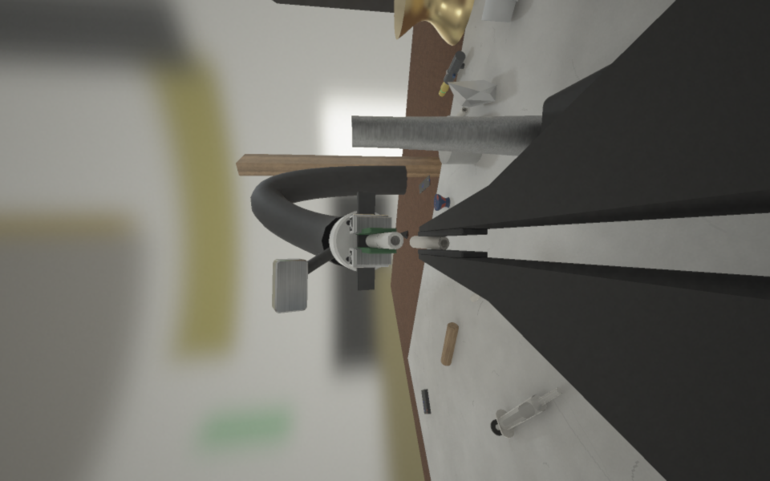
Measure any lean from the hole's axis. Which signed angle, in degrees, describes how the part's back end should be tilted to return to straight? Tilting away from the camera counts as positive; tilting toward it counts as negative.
-8°

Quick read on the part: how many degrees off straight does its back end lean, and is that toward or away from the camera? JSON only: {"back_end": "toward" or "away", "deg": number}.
{"back_end": "away", "deg": 8}
